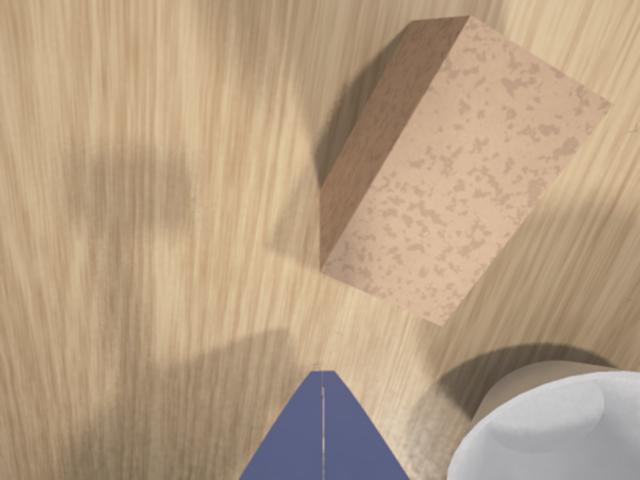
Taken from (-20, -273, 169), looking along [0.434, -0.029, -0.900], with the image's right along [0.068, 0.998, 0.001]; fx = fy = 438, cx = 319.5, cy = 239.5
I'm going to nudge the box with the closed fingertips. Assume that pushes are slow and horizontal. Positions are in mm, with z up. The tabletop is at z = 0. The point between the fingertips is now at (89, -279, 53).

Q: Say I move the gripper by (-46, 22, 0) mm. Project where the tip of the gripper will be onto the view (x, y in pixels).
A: (385, 255)

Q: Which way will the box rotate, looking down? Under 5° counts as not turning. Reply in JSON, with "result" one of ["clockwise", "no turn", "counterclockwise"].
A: {"result": "no turn"}
